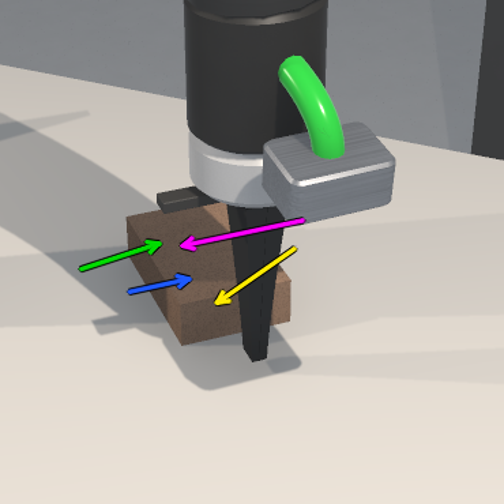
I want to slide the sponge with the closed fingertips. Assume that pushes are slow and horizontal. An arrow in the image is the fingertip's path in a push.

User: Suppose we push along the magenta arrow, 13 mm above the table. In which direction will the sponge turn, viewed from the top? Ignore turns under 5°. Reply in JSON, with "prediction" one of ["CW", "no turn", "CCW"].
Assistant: {"prediction": "CCW"}
